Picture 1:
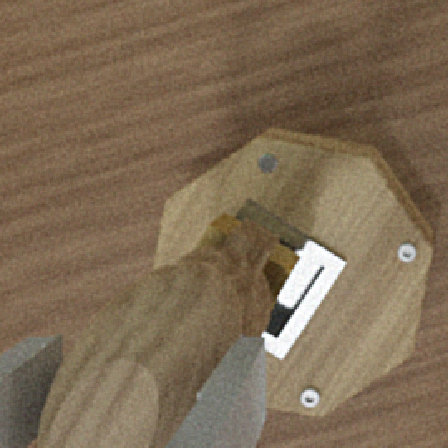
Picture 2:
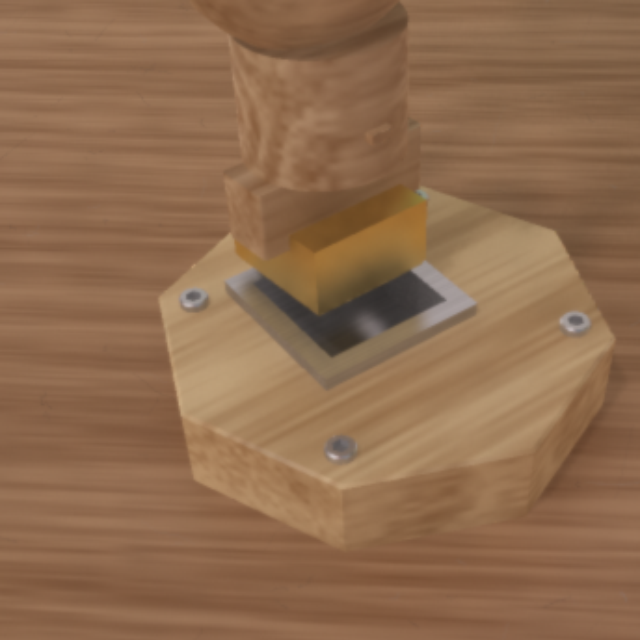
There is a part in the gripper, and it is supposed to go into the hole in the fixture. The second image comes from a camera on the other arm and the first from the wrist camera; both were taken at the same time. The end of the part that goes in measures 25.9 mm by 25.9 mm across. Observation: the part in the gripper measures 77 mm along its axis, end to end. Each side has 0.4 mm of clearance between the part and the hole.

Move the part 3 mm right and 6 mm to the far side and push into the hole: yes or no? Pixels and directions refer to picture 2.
No. That move goes the wrong way. Tilt the part's rear end 4° to the near side, pivoting on its leading end. Turn it 4° clockwise, as seen from its rear end. Shift the part 3 mm right and 6 mm to the near side. Then guide it straight in.
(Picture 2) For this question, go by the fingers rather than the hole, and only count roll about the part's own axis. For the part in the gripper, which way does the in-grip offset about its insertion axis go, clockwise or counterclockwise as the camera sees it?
clockwise
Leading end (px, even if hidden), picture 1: (242, 271)
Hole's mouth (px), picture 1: (263, 280)
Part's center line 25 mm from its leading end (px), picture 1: (212, 306)
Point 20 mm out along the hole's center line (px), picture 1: (244, 312)
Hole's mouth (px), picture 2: (349, 291)
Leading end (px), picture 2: (330, 261)
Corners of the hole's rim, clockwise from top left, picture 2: (252, 283), (364, 231), (447, 300), (331, 358)
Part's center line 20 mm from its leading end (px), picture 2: (325, 165)
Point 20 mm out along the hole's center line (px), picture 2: (345, 201)
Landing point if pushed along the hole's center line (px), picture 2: (331, 273)
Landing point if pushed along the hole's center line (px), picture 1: (245, 267)
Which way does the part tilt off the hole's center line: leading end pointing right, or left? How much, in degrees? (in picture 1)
1° right
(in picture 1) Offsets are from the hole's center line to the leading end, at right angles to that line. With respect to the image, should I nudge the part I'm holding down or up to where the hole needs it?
down
